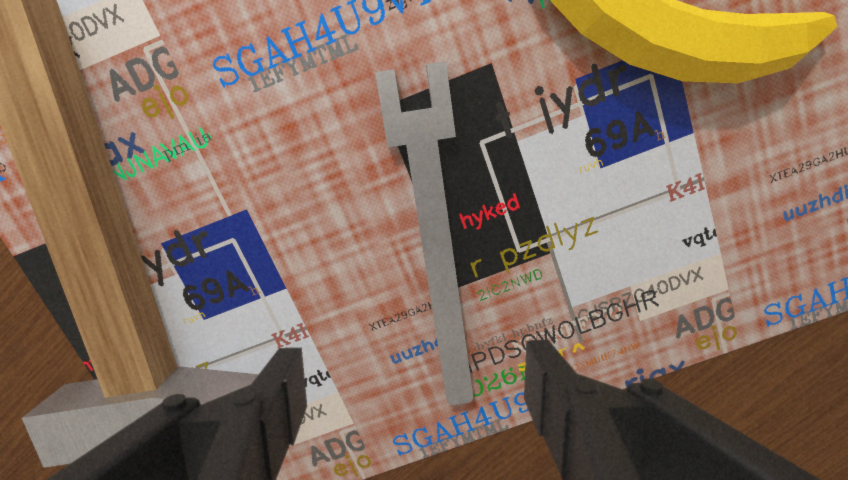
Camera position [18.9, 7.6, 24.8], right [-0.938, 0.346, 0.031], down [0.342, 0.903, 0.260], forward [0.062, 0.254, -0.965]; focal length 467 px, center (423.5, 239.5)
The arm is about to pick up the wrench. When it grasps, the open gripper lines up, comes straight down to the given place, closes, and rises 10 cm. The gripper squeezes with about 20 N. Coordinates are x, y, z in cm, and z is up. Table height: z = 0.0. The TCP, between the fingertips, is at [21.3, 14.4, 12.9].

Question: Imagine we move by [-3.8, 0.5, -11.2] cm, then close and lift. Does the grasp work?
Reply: No

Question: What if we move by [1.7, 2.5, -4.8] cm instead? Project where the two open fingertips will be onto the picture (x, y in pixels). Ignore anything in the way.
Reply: [318, 378] and [475, 373]

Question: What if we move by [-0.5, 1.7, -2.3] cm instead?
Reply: [354, 374] and [537, 368]
